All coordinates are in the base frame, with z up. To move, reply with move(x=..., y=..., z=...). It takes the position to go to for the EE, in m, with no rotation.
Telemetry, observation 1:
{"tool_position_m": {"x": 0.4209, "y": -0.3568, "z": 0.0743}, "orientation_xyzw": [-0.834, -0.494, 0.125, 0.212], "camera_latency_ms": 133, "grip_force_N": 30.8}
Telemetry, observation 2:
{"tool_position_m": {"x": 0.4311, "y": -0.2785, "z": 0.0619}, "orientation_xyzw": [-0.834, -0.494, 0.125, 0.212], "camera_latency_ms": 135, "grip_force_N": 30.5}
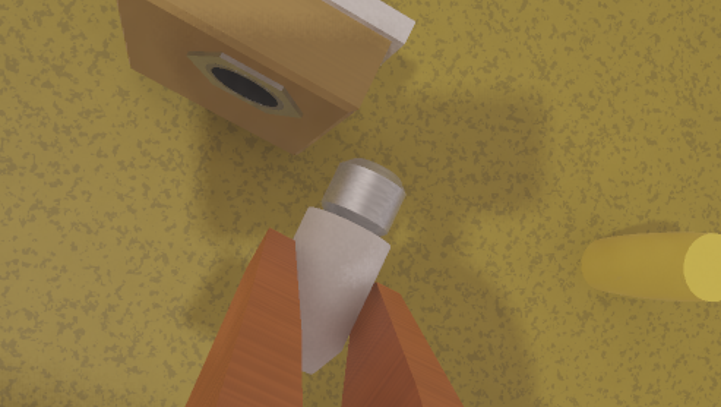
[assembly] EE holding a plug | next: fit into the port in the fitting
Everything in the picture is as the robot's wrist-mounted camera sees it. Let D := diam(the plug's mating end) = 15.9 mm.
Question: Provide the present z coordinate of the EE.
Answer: 0.0619 m

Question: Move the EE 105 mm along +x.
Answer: move(x=0.5361, y=-0.2785, z=0.0619)

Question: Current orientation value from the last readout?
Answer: [-0.834, -0.494, 0.125, 0.212]
